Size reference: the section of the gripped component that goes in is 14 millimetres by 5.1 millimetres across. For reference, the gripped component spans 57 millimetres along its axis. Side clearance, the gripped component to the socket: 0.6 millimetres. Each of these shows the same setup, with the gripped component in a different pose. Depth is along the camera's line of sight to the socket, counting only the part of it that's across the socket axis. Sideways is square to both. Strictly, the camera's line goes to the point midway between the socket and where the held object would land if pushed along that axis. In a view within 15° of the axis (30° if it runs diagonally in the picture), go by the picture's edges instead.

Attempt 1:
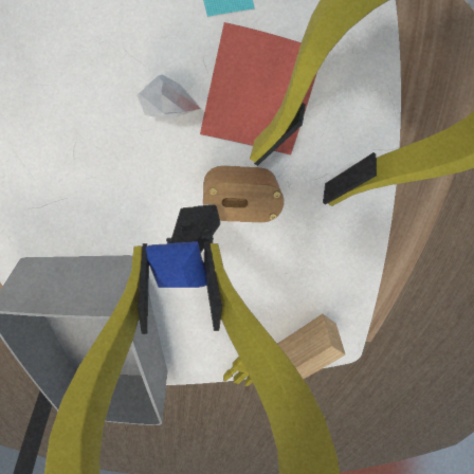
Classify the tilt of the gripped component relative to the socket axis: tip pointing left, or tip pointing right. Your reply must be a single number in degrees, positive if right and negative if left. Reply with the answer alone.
12.5
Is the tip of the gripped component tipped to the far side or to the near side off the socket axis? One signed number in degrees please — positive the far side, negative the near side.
1.9
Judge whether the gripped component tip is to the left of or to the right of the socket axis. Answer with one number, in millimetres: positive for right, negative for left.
-17

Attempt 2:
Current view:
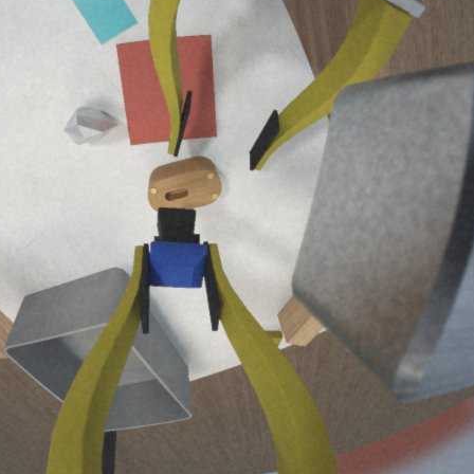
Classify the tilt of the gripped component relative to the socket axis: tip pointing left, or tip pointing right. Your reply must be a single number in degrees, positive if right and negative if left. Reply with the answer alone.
1.2
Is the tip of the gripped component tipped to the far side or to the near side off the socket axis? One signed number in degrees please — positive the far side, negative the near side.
3.1
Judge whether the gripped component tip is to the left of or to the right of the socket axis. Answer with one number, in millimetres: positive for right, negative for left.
-1

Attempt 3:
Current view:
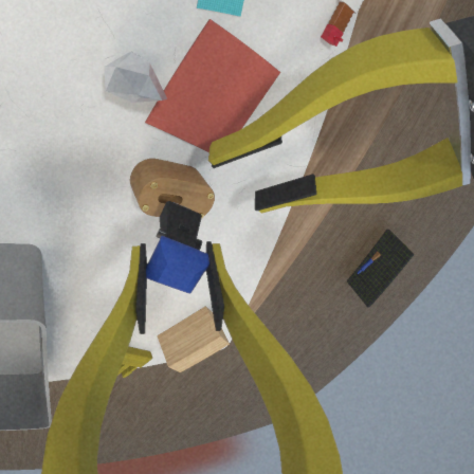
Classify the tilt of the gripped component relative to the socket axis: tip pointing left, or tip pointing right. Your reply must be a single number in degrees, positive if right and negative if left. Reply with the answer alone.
15.7
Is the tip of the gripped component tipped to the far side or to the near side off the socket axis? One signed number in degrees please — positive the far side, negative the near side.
16.2
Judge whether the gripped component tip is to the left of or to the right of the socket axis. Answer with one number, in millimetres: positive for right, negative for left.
2

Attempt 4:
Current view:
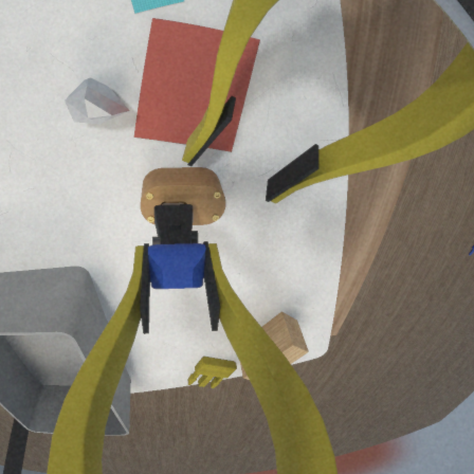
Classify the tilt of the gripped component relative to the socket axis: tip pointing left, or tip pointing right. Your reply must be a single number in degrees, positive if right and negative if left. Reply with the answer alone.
-0.1
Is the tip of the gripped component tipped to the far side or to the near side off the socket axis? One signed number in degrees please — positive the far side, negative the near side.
0.1
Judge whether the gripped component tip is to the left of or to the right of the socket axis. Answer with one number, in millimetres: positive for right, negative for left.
0

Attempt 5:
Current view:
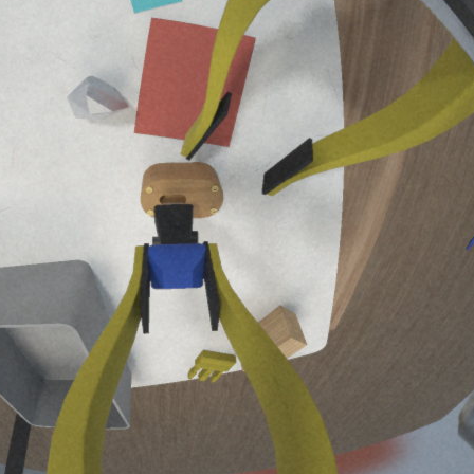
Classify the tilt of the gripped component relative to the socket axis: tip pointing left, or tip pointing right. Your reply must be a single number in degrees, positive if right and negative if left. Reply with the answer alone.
0.0
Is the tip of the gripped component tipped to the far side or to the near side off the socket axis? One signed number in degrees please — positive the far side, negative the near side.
0.0
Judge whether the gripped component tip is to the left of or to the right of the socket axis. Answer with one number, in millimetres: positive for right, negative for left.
0

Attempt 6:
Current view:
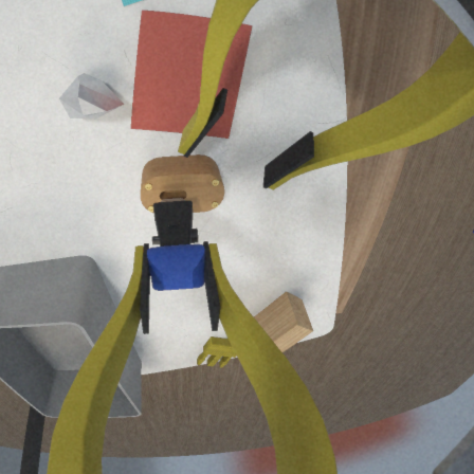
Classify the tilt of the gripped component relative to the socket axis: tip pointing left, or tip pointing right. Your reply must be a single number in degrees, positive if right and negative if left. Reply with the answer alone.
-0.2
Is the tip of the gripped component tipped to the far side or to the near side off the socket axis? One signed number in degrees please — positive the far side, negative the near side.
0.0
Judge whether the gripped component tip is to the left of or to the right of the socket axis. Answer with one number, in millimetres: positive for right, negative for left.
0

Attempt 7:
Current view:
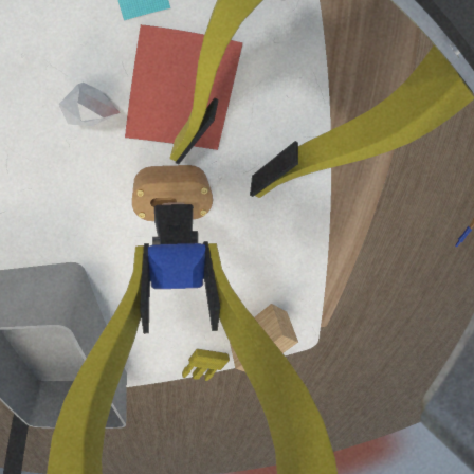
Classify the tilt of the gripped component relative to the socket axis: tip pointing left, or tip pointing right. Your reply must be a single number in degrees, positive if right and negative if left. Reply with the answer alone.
1.4
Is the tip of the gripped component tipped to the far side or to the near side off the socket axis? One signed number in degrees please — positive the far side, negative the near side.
0.1
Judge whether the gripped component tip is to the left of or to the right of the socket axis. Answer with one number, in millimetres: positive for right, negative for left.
5

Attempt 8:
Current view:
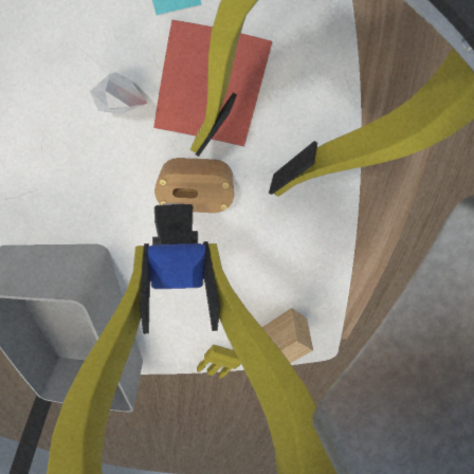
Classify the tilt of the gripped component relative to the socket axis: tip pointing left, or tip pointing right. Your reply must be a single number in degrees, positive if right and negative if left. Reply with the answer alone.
-8.4
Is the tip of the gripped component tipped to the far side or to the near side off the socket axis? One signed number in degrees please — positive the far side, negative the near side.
1.9
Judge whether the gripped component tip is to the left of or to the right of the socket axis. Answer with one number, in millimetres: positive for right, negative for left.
-5
